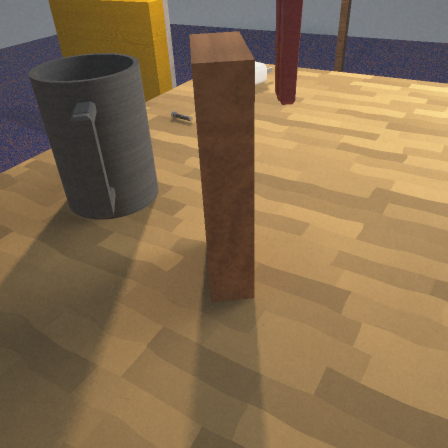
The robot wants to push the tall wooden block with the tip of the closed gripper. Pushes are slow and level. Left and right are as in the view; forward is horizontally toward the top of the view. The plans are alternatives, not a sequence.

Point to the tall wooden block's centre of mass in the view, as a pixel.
(224, 175)

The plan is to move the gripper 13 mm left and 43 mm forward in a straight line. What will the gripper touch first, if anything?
Nothing

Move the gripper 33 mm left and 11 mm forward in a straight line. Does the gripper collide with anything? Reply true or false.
true
